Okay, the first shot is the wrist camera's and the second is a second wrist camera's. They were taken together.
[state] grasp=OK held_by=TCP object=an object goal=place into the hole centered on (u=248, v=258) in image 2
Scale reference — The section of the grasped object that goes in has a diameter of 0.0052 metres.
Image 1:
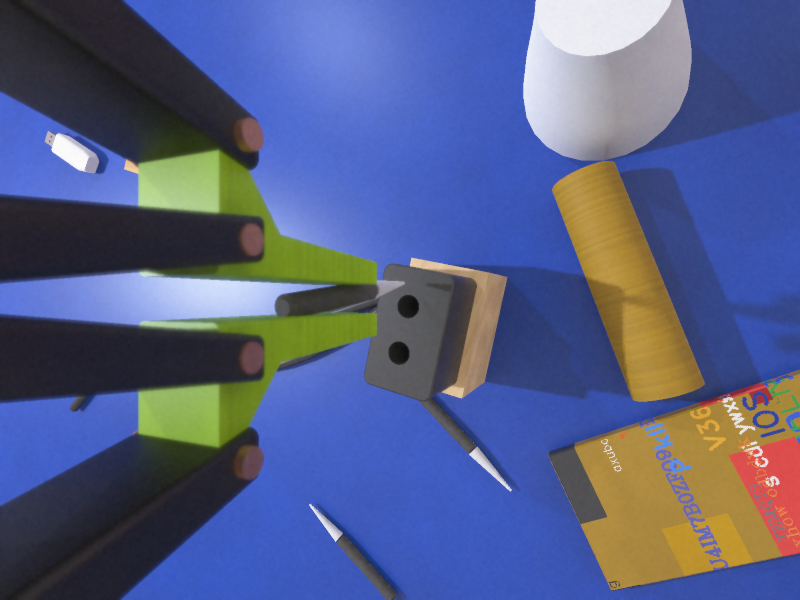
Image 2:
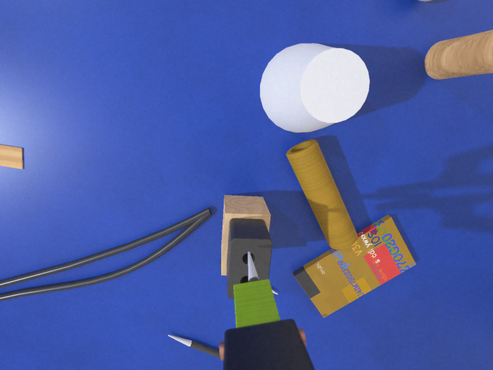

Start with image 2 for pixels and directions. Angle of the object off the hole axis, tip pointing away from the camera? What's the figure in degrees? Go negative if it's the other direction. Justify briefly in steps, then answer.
If it were straight, the object would be seen about 31° from end-on
It's seen about 37° from end-on
Its rear end leans 37 - 31 = 6° away from the camera, so its tip points toward the camera
Final answer: -6

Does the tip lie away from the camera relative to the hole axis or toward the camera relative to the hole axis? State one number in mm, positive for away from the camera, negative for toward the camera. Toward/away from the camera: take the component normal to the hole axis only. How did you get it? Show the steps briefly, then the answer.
Image 2: tip at (248, 252), hole at (248, 258)
Image 1: tip at (403, 283), hole at (408, 306)
Let g be the gap along the axis, d the offset away from image 2's camera, and s the offset to the right in image 2
s ≈ 0.7 mm
In image 2 it looks -3.4 mm out along the axis: 0.53 g + 0.85 d = -3.4
In image 1 it looks -7.3 mm across the axis (down is positive): 1.0 d + 0.02 s = -7.3
Solving: g = 5.3 mm, d = -7.3 mm
Final answer: -7.3

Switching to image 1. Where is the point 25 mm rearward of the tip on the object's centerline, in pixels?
(366, 290)

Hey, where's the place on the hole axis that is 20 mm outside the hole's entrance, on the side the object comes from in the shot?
(381, 307)

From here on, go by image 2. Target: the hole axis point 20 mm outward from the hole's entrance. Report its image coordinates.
(252, 279)

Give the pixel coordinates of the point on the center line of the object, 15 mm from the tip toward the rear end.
(251, 270)

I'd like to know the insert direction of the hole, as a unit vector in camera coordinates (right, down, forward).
[-0.07, -0.29, 0.95]

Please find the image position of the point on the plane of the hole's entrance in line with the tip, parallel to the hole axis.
(247, 247)

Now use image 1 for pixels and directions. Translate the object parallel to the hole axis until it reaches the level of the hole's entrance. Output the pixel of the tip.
(409, 283)

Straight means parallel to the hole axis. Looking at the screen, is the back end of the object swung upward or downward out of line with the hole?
downward
